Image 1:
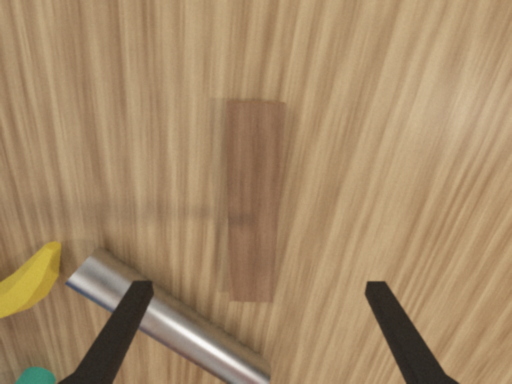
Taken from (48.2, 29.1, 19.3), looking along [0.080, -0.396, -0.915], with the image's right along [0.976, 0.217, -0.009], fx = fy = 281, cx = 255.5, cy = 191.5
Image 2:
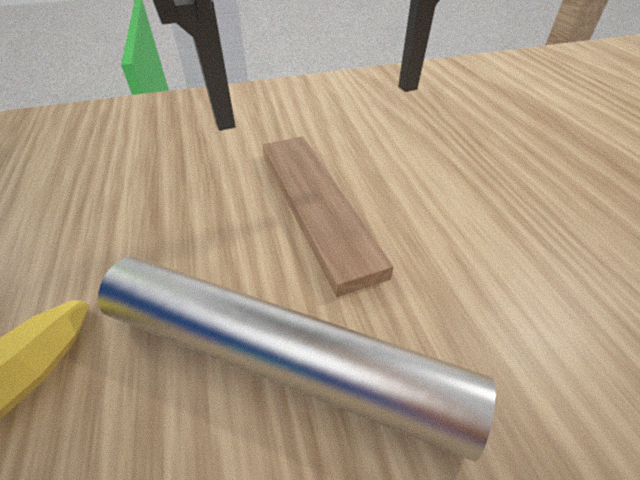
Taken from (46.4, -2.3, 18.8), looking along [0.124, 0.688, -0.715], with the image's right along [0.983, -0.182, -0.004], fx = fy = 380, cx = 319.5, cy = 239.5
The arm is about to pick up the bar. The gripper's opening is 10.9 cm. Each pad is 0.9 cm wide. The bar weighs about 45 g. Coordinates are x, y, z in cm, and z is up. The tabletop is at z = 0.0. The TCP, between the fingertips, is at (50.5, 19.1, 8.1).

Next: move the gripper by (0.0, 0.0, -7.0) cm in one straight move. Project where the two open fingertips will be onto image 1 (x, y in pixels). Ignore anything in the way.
(185, 220) and (332, 220)

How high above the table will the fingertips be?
1.1 cm

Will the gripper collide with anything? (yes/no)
no
